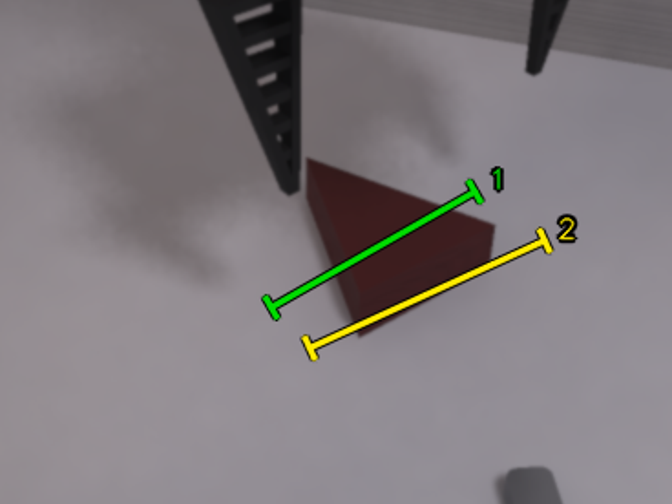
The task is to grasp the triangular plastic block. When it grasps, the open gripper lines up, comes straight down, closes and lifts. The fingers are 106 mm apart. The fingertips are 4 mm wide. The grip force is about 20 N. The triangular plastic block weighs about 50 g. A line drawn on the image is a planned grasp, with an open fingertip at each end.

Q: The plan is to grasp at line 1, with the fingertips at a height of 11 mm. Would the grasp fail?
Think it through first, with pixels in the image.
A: Open fingertips: [271, 307] and [474, 191]
Way in: clear.
The fingers overlap it by 11 mm from their tips.
Width at the pads: 44 mm
Once gripped, the pads press on it about 20° from head-on.
Weight: about 50 g
Center of mass: [384, 242], 1 mm horizontally from the middle of where it's gripped
The pads can hold that.
Answer: No.
